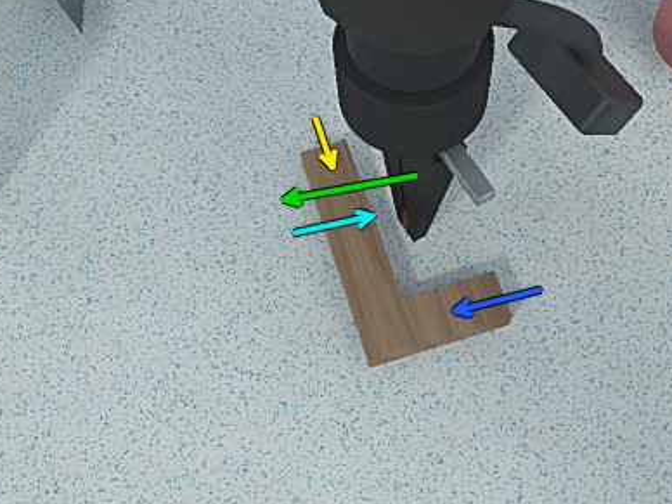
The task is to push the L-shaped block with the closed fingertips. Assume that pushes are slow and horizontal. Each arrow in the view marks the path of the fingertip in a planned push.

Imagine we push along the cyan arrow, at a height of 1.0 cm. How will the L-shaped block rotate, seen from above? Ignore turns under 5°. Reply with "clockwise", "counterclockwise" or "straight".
clockwise
